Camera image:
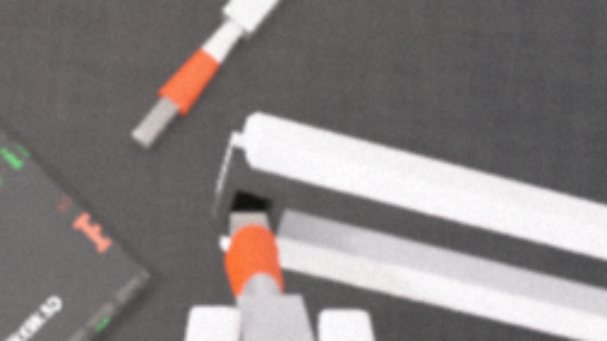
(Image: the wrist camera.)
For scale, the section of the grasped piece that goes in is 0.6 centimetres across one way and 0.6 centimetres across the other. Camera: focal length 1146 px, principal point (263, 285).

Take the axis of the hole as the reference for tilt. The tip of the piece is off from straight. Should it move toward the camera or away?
toward
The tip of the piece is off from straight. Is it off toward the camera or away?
away
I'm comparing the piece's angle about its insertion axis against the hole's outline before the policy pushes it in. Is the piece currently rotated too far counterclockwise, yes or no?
Yes.
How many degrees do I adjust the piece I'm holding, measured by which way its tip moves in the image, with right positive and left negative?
4°
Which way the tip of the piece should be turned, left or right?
It should be turned to the right.
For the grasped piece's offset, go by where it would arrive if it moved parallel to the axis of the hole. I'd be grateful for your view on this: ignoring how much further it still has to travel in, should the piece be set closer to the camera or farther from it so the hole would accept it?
closer
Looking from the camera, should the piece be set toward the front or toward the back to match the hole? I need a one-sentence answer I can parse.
It should be set toward the front.
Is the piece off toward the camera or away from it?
away
